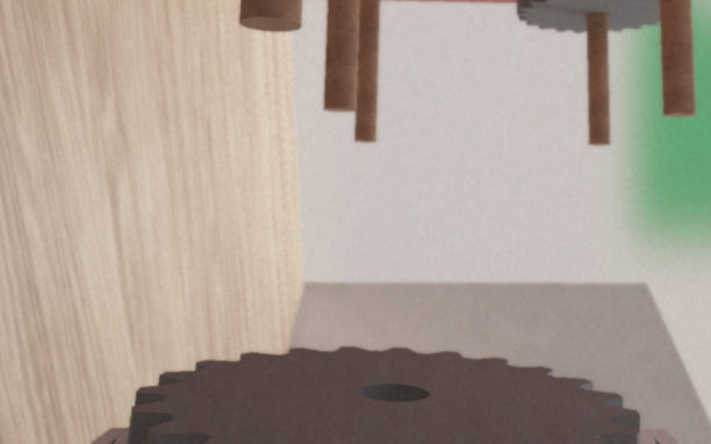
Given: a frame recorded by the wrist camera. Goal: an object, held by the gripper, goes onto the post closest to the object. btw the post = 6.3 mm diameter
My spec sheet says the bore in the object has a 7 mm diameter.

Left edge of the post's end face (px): (239, 23)
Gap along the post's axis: 36.4 mm
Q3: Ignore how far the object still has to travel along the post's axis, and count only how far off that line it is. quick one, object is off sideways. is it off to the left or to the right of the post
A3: to the right
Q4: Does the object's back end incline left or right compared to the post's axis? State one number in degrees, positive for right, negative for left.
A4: -2.9
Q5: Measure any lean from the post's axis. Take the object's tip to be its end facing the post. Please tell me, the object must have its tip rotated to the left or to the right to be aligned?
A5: To the left.
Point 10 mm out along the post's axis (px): (266, 121)
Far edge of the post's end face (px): (272, 31)
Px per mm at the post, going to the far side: 2.5
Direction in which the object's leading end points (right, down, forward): [0.06, -0.99, 0.15]
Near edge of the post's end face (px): (268, 17)
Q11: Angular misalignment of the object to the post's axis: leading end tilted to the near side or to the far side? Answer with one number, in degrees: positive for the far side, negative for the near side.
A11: -0.7
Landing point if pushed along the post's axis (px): (401, 28)
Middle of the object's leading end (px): (393, 392)
